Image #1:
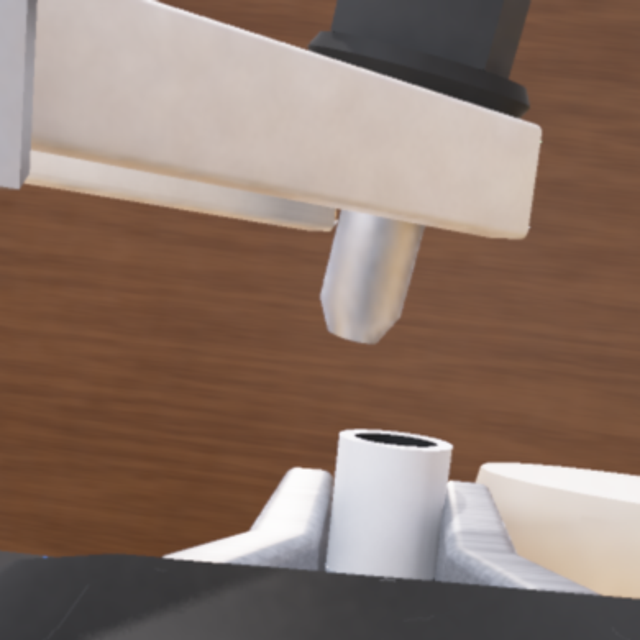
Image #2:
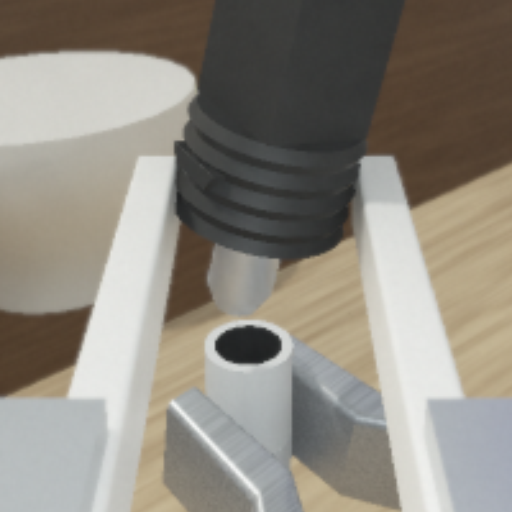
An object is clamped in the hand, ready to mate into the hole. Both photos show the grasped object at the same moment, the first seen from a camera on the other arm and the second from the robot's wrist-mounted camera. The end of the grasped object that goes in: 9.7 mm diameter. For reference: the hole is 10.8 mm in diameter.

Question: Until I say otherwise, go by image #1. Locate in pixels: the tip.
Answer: (352, 335)

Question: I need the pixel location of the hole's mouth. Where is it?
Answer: (395, 439)

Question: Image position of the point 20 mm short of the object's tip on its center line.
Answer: (397, 163)

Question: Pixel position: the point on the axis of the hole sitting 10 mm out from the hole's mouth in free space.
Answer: (405, 359)

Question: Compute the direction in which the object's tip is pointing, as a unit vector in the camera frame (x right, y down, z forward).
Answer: [-0.25, 0.91, 0.34]

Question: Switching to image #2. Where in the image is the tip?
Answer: (235, 304)

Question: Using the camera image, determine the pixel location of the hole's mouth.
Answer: (248, 344)

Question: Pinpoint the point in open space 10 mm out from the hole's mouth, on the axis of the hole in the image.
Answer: (248, 290)

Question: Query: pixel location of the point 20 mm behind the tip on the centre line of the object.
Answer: (264, 184)

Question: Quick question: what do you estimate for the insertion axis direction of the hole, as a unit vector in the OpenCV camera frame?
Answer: [0.00, 0.92, 0.39]

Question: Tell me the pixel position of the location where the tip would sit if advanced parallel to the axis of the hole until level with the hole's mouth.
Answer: (236, 373)

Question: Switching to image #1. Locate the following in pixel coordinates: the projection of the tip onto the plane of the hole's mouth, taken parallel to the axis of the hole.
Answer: (341, 438)

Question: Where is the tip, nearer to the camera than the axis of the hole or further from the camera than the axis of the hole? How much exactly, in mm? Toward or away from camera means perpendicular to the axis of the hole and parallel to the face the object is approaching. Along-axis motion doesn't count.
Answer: 3.9 mm nearer

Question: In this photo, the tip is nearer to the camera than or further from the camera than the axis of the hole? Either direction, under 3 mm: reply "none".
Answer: nearer

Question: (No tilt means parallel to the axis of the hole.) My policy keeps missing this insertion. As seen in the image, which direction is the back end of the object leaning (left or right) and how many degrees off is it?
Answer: Right, 9 degrees

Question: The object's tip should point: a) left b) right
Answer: b

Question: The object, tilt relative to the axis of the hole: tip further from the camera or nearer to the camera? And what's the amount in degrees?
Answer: 9° further

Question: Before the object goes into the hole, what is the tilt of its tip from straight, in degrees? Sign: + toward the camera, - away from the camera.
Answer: -9°

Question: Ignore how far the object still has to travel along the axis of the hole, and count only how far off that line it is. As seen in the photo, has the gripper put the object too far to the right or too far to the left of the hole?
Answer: It has put it too far to the left.

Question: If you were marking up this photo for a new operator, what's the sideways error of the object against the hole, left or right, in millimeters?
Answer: Left, 6.6 mm
